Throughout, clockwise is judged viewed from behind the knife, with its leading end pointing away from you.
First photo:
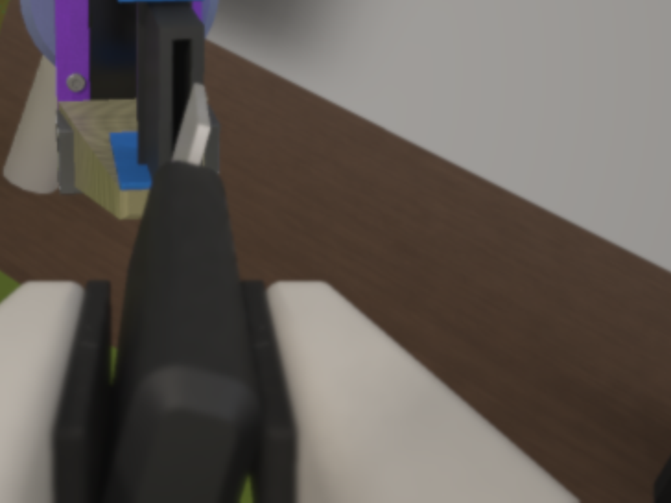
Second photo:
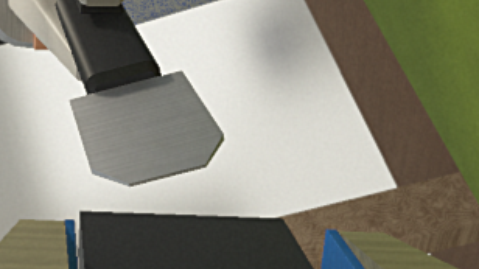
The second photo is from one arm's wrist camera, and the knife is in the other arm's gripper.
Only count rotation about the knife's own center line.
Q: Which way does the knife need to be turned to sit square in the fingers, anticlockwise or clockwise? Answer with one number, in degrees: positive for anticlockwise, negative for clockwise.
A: 15
